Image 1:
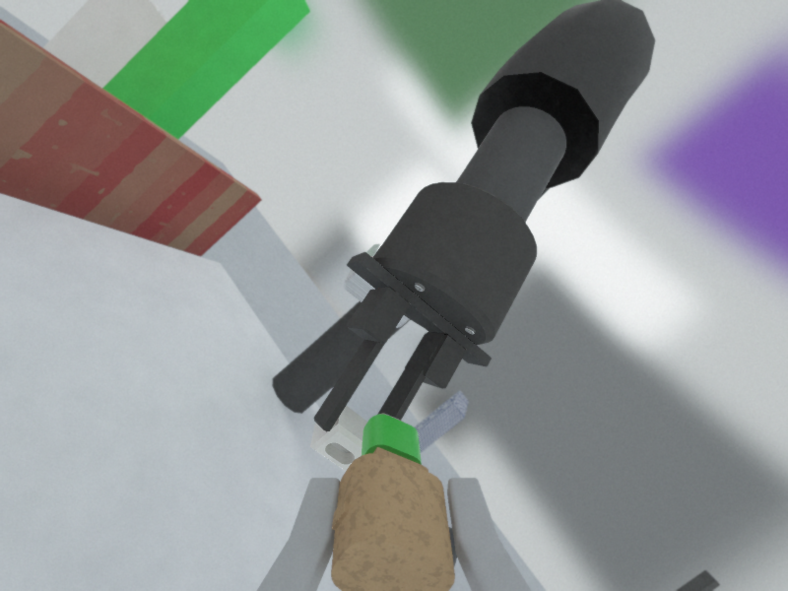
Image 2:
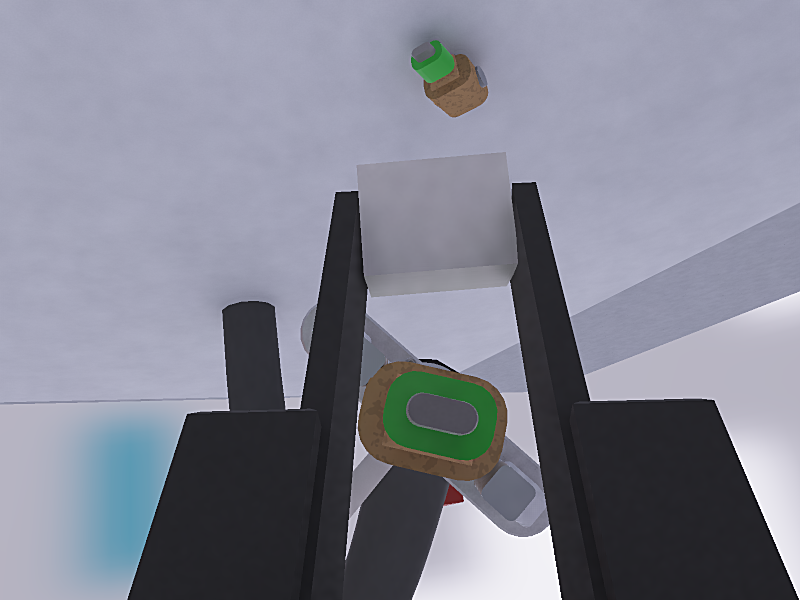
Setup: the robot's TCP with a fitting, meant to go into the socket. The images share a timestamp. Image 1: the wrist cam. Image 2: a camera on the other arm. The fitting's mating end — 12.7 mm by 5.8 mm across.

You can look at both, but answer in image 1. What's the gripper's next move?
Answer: Twist the fitting 17.1° clockwise, as seen from its back end. Move the fitting 20 mm to the left and 23 mm further from the camera. Then guide it straight in.
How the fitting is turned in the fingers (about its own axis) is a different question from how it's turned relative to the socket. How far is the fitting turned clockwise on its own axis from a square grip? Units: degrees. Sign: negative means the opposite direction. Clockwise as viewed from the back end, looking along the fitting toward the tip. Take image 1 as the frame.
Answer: 28.7
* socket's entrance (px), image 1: (340, 453)
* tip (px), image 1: (390, 422)
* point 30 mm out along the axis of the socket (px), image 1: (333, 519)
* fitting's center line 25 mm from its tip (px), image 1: (391, 472)
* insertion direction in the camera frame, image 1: [-0.05, -0.39, 0.92]
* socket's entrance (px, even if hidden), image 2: (429, 237)
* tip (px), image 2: (442, 413)
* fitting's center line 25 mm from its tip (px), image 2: (434, 418)
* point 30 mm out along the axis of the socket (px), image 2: (427, 279)
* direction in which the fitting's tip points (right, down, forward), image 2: [0.00, -0.23, -0.97]
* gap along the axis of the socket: 6 mm
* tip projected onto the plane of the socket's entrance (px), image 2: (443, 412)
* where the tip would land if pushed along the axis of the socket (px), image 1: (389, 412)
